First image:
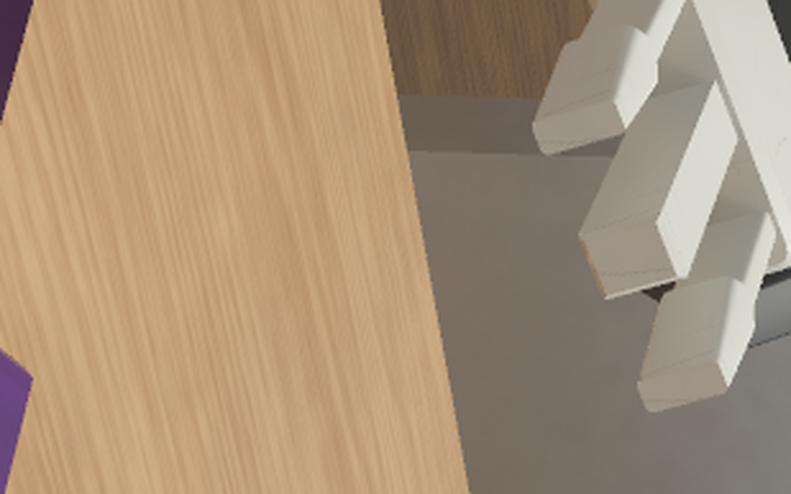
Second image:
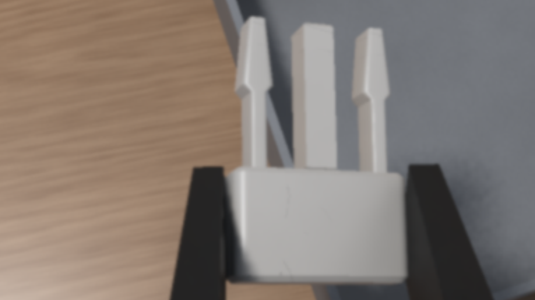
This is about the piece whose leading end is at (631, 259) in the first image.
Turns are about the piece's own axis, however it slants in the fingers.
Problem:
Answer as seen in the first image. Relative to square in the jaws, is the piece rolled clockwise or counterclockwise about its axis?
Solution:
counterclockwise
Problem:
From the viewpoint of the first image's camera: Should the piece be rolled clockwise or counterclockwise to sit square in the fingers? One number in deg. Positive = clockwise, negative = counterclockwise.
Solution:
+17
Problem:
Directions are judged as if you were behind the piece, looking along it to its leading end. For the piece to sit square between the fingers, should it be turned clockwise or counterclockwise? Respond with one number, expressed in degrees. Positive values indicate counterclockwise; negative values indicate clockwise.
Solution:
+17
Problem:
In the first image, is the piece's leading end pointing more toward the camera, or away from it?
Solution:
toward
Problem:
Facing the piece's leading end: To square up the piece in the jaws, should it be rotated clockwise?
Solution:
yes
